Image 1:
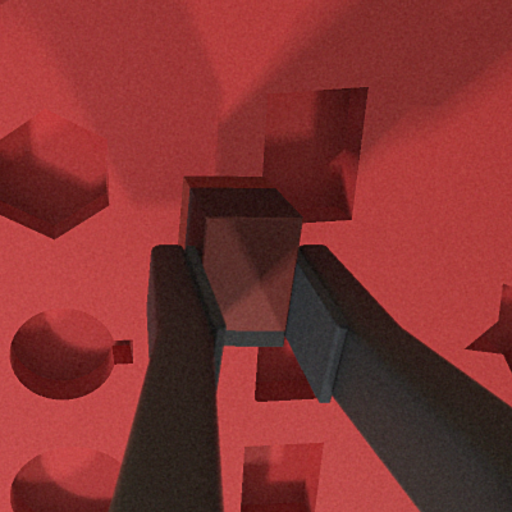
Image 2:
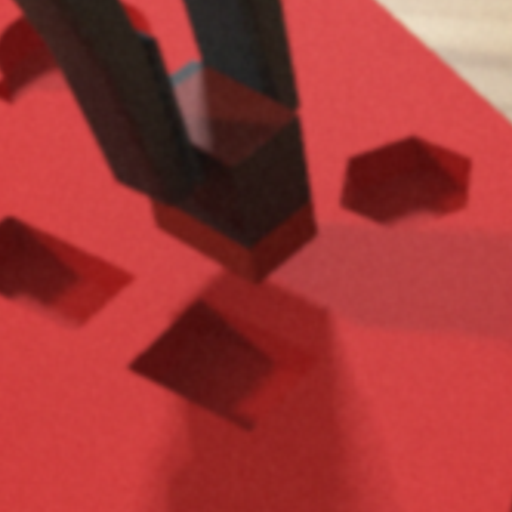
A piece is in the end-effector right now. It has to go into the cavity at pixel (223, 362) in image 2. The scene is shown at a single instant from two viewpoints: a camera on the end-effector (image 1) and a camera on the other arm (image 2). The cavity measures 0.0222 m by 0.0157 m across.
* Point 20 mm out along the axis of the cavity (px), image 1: (356, 198)
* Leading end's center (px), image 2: (237, 232)
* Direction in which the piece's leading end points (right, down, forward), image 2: [-0.02, 0.60, 0.80]
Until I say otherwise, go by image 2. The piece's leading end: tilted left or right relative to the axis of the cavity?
Left
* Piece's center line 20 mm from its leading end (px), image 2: (213, 118)
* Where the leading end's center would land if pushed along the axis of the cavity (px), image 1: (209, 220)
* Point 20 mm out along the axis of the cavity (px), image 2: (191, 255)
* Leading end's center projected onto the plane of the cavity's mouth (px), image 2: (246, 266)
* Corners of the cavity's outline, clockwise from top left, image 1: (267, 93), (368, 86), (351, 220), (259, 226)
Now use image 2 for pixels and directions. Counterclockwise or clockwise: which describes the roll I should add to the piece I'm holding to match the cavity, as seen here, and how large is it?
Counterclockwise, 4°.
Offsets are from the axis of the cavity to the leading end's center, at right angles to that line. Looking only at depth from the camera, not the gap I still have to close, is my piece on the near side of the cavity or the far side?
It's on the far side.
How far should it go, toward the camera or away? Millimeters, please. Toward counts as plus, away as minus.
+17.6 mm
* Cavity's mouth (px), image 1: (311, 159)
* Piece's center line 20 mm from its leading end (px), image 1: (244, 281)
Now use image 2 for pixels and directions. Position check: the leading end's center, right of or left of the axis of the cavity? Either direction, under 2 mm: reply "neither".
Right
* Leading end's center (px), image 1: (217, 233)
